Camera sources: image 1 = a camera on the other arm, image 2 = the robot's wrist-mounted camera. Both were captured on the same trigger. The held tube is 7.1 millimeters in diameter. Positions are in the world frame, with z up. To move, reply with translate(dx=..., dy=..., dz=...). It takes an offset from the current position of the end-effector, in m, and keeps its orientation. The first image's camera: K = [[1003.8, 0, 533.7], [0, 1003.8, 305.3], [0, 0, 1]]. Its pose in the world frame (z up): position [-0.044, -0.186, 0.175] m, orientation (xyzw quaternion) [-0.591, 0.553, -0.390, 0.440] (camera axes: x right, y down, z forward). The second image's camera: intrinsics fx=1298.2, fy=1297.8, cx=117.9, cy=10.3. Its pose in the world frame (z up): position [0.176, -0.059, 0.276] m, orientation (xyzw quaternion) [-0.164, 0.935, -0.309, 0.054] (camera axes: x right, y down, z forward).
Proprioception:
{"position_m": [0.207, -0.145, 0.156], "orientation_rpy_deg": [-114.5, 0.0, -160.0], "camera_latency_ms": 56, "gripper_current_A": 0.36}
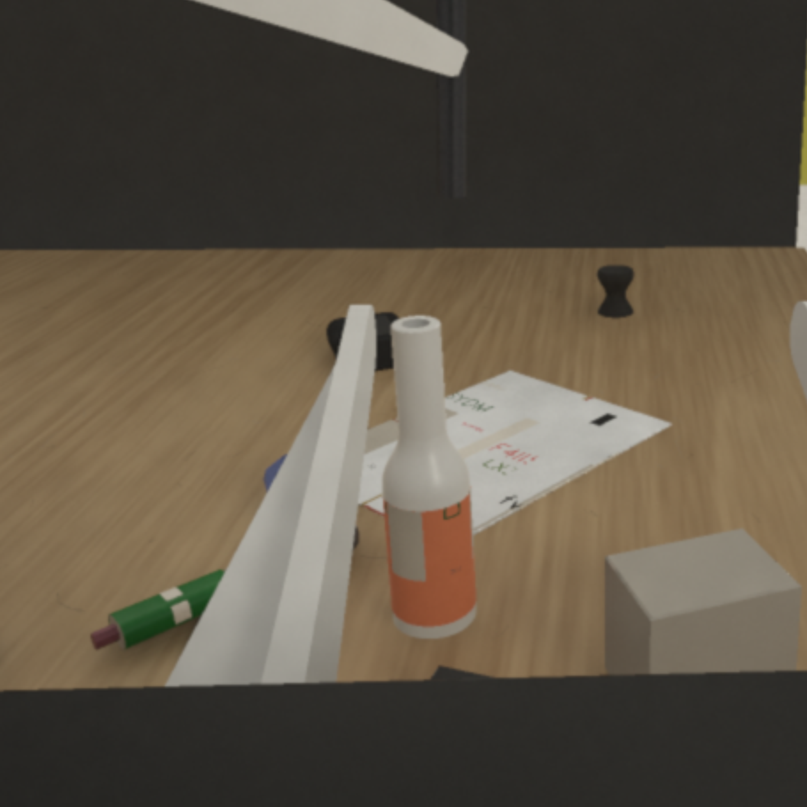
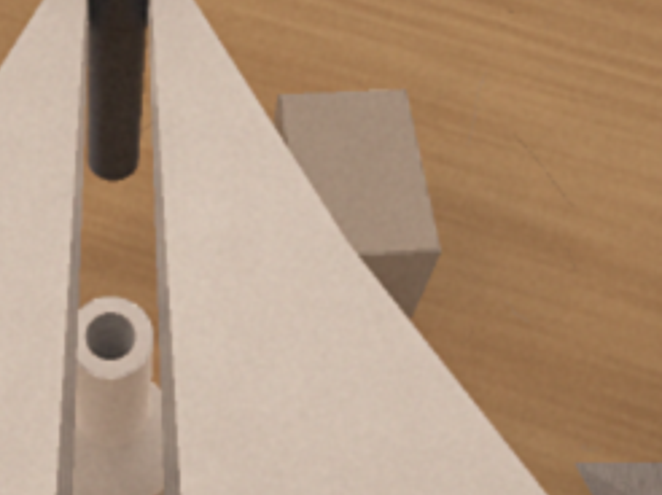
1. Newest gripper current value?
0.36 A
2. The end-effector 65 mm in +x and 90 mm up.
translate(dx=0.065, dy=0.000, dz=0.090)
